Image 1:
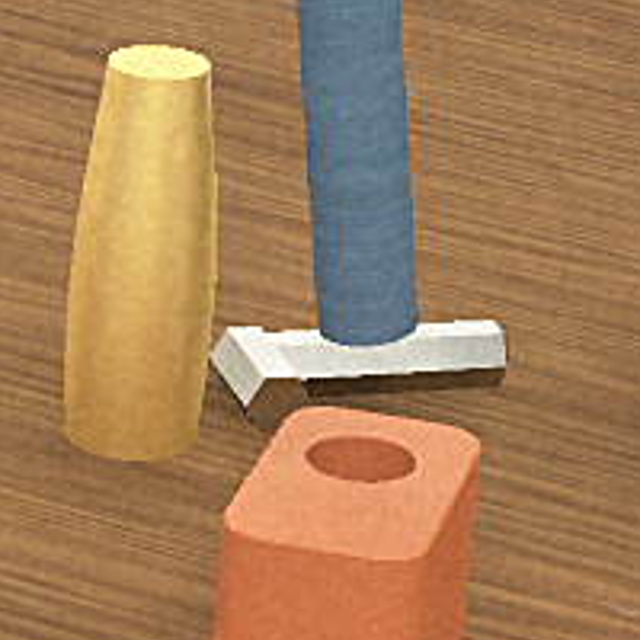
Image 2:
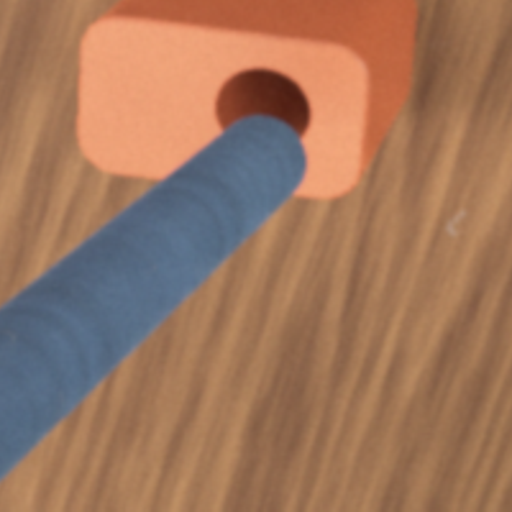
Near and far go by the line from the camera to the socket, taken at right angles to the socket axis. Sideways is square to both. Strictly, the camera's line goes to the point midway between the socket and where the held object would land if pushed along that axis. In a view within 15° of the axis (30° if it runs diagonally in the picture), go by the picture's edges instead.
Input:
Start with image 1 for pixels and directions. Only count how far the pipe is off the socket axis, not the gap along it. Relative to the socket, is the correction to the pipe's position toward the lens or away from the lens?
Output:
Toward the lens

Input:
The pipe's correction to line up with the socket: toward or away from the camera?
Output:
Toward

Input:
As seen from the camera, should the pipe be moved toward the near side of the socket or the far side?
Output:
near

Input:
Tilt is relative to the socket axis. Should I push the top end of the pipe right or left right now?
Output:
Right

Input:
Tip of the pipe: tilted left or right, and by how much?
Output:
Right by 8.0°

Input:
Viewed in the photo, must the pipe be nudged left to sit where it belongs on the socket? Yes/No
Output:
No

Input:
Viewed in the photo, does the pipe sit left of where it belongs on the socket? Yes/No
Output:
Yes

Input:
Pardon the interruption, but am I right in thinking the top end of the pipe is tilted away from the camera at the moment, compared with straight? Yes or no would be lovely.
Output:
No

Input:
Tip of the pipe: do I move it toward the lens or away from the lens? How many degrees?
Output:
Toward the lens, 3.3°
